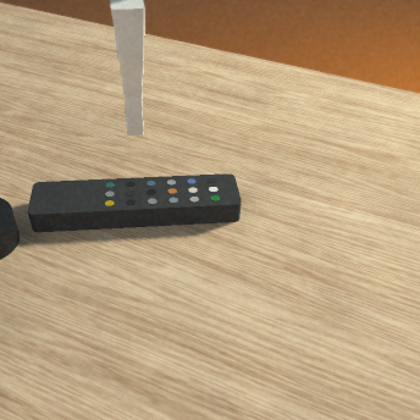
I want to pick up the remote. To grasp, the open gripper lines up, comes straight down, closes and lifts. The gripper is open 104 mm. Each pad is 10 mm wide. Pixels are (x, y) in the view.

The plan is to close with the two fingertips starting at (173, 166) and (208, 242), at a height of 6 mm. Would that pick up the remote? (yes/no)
yes
